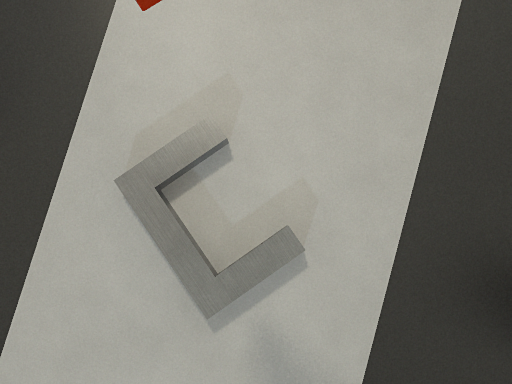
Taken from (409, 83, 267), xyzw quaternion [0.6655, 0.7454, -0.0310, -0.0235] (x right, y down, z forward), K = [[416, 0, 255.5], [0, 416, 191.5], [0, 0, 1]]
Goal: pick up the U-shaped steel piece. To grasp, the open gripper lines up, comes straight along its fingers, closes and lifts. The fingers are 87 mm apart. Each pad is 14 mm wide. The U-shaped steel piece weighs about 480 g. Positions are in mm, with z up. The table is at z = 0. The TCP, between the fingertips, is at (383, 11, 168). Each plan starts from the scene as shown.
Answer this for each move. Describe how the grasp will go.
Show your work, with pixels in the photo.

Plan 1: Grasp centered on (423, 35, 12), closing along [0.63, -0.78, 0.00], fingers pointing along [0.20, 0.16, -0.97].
Open fingertips: (116, 278) and (237, 201)
Their height above the table: 12 mm
Way in: clear.
The fingers overlap it by 6 mm from their tips.
Width at the pads: 17 mm
Once gripped, the pads press on it head-on.
Weight: about 480 g
Center of mass: (199, 223)
The pads can hold that.
Answer: It's held firmly, and lifts cleanly.

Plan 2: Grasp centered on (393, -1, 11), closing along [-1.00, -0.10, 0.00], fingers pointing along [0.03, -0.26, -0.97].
Open fingertips: (124, 254) and (130, 114)
Their height above the table: 11 mm
Way in: clear.
The fingers overlap it by 8 mm from their tips.
They meet a corner or a slope.
That's too steep for friction to hold.
Answer: It slips out as the fingers close.

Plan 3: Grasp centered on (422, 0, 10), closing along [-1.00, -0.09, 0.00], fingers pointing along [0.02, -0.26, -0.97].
Open fingertips: (119, 302) and (125, 161)
Their height above the table: 10 mm
Way in: clear.
The fingers overlap it by 9 mm from their tips.
They meet a corner or a slope.
That's too steep for friction to hold.
Answer: It slips out as the fingers close.

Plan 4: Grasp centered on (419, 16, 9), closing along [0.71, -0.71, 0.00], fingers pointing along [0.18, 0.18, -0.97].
Open fingertips: (93, 272) and (204, 184)
Their height above the table: 9 mm
Way in: clear.
The fingers overlap it by 10 mm from their tips.
Width at the pads: 18 mm
Once gripped, the pads press on it head-on.
Weight: about 480 g
Center of mass: (199, 223)
The pads can hold that.
Answer: It's held firmly, and lifts cleanly.

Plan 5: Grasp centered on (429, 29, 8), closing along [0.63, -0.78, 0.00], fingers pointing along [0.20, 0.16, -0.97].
Open fingertips: (107, 285) and (226, 209)
Their height above the table: 8 mm
Way in: clear.
The fingers overlap it by 10 mm from their tips.
Width at the pads: 17 mm
Once gripped, the pads press on it head-on.
Weight: about 480 g
Center of mass: (199, 223)
The pads can hold that.
Answer: It's held firmly, and lifts cleanly.
